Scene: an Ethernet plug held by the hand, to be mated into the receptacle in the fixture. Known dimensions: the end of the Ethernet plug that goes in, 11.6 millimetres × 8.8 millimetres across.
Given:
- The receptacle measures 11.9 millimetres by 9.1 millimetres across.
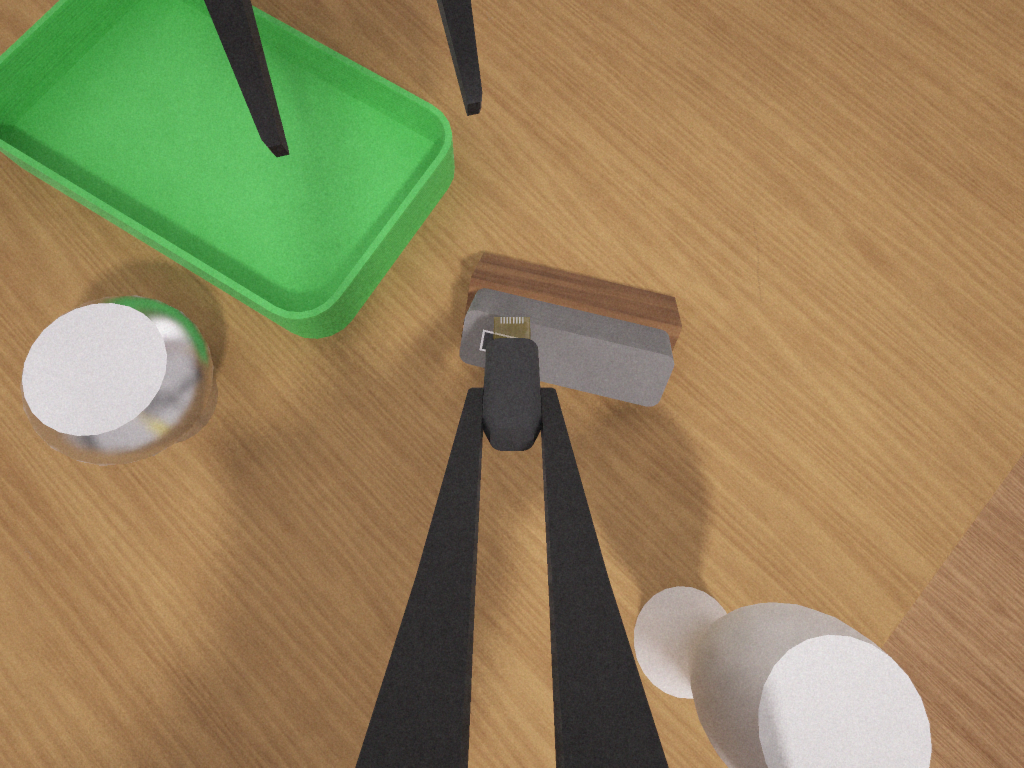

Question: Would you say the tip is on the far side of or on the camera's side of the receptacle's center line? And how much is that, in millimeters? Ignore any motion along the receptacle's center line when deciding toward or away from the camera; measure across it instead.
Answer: 11 mm to the camera's side

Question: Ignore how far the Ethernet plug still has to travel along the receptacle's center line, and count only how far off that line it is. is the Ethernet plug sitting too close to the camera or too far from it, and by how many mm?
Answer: too close to the camera, 11 mm

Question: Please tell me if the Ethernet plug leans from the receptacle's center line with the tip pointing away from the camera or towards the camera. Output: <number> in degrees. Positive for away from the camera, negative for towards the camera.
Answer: -7

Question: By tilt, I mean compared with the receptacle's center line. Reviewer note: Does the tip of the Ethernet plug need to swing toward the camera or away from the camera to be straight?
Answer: The tip needs to swing 7° away from the camera.

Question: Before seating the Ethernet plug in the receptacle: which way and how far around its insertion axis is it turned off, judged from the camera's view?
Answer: counterclockwise 10°

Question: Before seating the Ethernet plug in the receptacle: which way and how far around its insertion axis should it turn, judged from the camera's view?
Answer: clockwise 10°

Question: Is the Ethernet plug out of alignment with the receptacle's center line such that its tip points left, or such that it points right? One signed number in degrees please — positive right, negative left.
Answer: -10

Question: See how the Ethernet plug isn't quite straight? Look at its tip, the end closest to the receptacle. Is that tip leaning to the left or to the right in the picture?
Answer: Left
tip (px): x=512, y=324
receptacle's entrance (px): x=500, y=344
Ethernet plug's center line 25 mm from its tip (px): x=512, y=374
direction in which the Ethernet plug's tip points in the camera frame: [0.00, -0.68, 0.74]
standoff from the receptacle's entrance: 4 mm
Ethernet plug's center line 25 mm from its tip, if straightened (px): x=500, y=363
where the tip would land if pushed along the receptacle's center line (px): x=513, y=319
